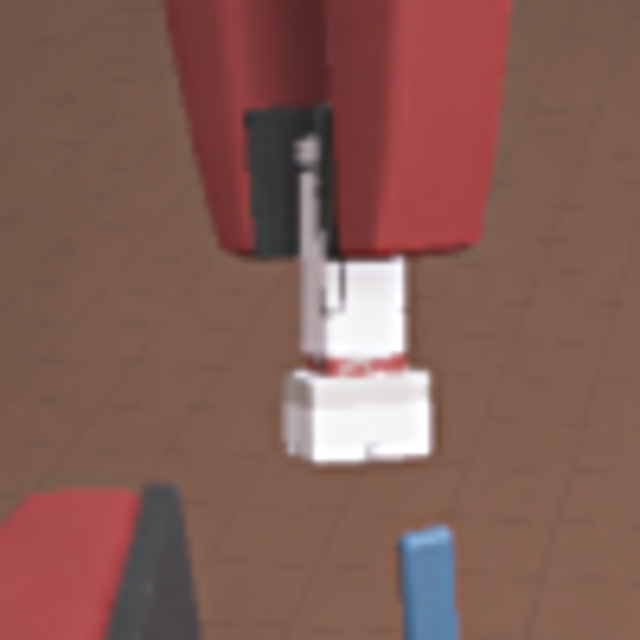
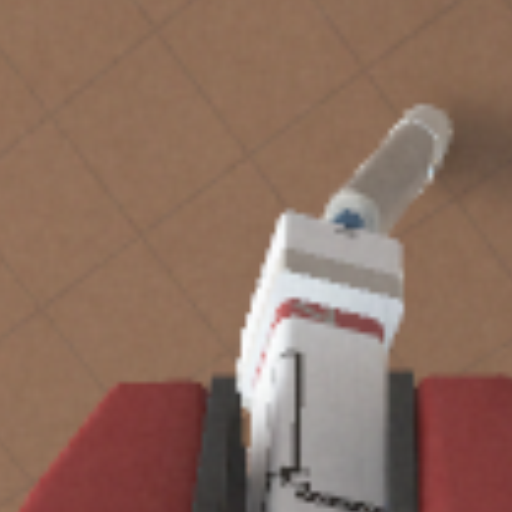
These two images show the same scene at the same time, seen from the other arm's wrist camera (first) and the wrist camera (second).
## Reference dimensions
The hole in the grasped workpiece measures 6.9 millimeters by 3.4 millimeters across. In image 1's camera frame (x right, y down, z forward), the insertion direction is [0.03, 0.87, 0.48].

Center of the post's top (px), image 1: (424, 532)
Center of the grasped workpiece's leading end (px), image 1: (358, 453)
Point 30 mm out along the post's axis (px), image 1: (411, 292)
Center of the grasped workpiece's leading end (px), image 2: (319, 291)
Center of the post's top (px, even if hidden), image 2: (295, 298)
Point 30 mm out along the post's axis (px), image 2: (186, 431)
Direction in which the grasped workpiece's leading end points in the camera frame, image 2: [-0.01, -0.62, 0.79]
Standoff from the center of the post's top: 10.3 mm
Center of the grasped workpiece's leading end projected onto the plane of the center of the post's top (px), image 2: (349, 253)
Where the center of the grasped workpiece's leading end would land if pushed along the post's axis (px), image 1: (363, 532)
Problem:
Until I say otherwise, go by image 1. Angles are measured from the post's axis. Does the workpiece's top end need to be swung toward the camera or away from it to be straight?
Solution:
The top end needs to be swung toward the camera.
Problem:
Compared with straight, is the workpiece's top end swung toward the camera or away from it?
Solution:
The top end is swung away from the camera.
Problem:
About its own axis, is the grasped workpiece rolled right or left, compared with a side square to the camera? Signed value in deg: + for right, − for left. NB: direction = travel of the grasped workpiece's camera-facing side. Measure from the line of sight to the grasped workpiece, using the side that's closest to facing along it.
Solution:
20
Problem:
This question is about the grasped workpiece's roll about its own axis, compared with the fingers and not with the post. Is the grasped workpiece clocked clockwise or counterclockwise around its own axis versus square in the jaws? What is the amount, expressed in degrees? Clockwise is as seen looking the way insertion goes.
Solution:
Clockwise, 19°
